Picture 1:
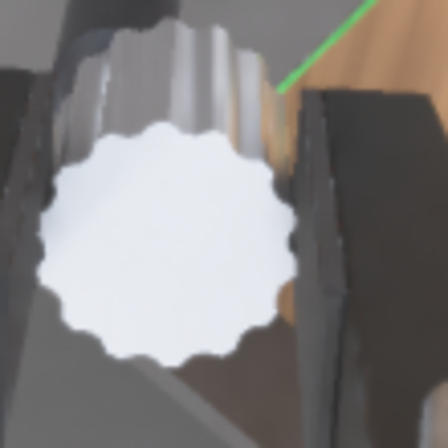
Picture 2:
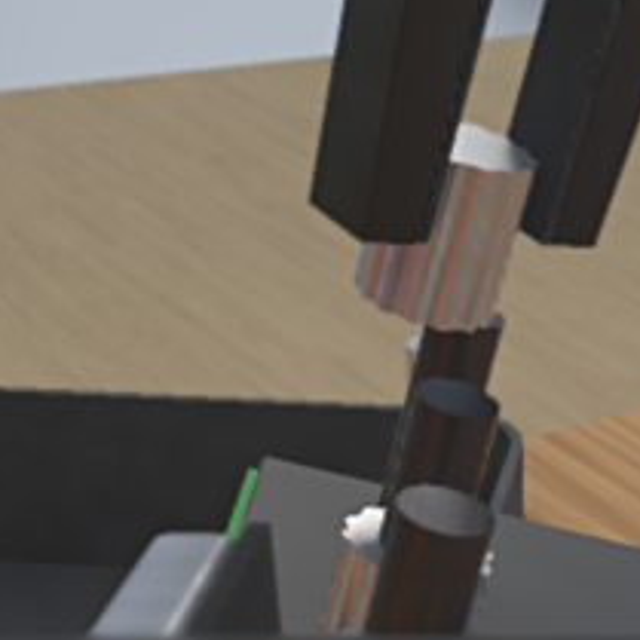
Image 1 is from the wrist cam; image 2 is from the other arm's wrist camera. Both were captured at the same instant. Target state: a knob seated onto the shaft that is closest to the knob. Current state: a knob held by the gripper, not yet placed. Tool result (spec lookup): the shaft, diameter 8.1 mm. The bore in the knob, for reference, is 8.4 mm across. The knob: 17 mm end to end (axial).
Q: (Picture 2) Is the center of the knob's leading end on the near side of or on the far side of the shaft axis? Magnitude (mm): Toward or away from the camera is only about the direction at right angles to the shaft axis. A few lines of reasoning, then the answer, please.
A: Picture 2: leading end at (423, 299), shaft at (467, 311)
Picture 1: leading end at (174, 126), shaft at (112, 87)
Let g be the gap along the axis, d the offset away from picture 2's camera, and s the offset to the right in picture 2
s ≈ -4.7 mm
In picture 2 it looks 0.0 mm out along the axis: 0.94 g + 0.33 d = 0.0
In picture 1 it looks 4.3 mm across the axis (right is positive): -0.6 d - 0.8 s = 4.3
Solving: g = 0.3 mm, d = -0.9 mm
So: 0.9 mm to the near side

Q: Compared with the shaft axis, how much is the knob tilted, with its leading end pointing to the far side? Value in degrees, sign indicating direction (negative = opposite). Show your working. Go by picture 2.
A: Leading end at (423, 299)
10 mm back along its center line: (448, 209)
If it were straight, that would be at (446, 208)
The difference has a component of 0.5 px to the near side
At about 2.84 px/mm, that's 0.5 / 2.84 = 0.2 mm
Its rear end leans asin(0.2 / 10) = 1° that way, so its leading end points to the far side
So: 1

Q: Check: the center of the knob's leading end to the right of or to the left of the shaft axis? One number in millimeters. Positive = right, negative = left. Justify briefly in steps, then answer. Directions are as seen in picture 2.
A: Leading end at (423, 299), shaft at (467, 311)
Gap along the axis ≈ 0.3 mm
Pushed straight on, it lands at (423, 302)
Its miss has a component of 45.5 px left
Scale that way ≈ 9.78 px/mm
Offset = 45.5 / 9.78 = 4.7 mm
So: -4.7
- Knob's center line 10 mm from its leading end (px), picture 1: (169, 192)
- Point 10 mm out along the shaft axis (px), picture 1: (102, 153)
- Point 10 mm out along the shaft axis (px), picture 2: (491, 221)
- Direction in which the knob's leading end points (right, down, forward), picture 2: [-0.31, 0.84, 0.44]
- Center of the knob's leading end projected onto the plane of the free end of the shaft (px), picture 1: (174, 124)
